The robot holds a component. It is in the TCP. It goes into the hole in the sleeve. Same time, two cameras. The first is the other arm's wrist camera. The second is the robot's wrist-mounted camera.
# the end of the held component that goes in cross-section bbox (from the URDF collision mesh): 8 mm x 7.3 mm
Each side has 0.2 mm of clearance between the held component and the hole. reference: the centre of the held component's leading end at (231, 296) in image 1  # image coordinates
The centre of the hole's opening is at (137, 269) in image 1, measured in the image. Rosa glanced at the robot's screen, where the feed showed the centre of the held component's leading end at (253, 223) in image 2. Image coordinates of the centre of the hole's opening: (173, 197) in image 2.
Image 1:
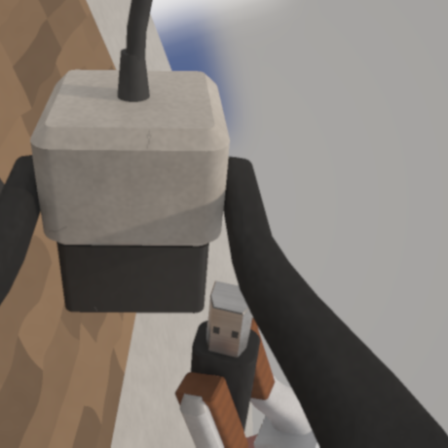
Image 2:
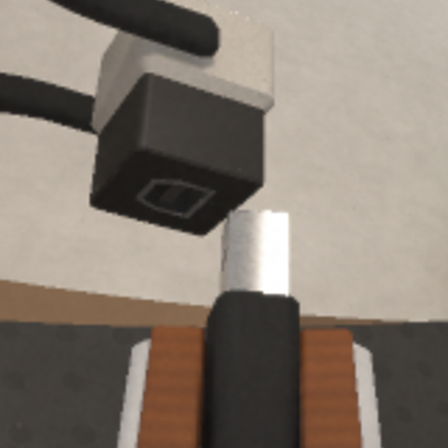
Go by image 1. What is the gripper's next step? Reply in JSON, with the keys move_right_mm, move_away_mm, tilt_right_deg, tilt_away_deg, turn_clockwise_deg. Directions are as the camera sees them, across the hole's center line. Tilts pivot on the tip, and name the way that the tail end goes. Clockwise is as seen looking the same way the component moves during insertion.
{"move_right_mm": -16.9, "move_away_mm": -5.8, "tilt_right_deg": 0, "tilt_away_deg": 0, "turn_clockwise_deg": 17}
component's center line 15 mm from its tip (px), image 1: (225, 350)
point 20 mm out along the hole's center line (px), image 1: (138, 349)
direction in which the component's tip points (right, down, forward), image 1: [0.01, -0.83, -0.56]
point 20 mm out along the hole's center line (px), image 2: (163, 322)
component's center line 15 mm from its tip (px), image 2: (251, 331)
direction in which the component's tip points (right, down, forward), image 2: [0.01, -0.76, 0.64]
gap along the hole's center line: 10.6 mm
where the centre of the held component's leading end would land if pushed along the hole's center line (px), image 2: (254, 153)
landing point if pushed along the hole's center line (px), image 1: (237, 252)
